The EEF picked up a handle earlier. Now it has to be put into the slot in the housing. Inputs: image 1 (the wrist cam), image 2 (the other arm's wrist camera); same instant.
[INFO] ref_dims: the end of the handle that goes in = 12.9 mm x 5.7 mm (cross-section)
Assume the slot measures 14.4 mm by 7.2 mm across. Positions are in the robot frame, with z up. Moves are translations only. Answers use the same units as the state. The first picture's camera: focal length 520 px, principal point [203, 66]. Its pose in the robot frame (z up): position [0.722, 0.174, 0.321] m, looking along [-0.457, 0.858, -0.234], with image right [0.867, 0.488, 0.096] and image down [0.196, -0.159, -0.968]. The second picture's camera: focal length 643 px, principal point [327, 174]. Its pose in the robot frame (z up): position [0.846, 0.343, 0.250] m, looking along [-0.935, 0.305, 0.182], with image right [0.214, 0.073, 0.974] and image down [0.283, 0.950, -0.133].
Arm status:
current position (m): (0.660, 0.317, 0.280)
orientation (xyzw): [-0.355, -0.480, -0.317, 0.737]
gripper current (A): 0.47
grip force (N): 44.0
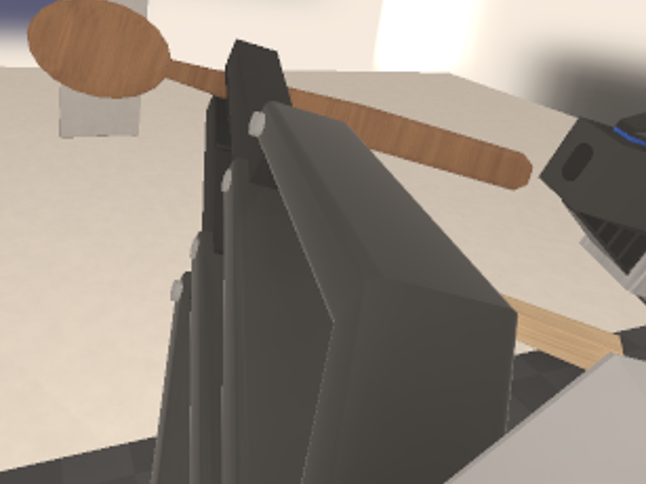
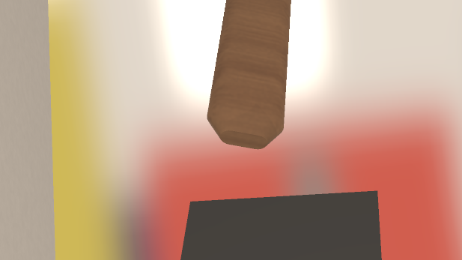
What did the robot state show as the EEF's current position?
(0.660, 0.317, 0.280)
